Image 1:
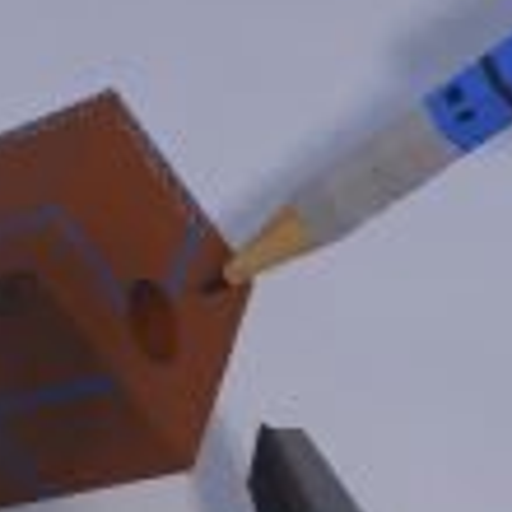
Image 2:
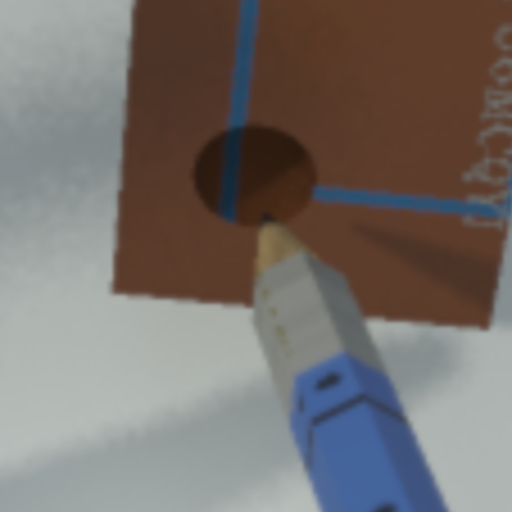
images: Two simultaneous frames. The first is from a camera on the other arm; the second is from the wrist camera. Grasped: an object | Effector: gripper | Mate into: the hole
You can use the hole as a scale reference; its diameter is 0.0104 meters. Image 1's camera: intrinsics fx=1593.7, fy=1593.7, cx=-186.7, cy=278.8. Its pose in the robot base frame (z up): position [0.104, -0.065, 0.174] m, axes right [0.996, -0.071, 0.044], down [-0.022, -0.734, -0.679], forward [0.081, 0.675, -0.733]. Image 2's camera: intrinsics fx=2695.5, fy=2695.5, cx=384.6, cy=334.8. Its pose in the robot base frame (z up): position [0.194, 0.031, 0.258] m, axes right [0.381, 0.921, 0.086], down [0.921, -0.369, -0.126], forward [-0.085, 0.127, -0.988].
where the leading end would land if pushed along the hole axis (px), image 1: [150, 308]
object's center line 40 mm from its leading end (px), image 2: [356, 443]
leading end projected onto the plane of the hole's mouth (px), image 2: [268, 165]
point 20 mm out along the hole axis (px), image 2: [245, 322]
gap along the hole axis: 7.4 mm
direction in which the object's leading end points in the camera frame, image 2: [-0.19, -0.42, 0.88]
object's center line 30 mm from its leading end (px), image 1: [420, 144]
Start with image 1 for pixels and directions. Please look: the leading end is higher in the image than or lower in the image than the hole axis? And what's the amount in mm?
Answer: higher, 1.6 mm
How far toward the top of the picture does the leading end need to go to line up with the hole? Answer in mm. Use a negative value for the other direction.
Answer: -1.6
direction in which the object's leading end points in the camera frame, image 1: [-0.58, 0.51, 0.63]
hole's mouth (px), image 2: [255, 176]
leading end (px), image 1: [204, 293]
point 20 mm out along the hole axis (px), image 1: [306, 279]
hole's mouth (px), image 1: [153, 322]
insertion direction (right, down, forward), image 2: [0.00, -0.61, 0.79]
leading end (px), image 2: [265, 217]
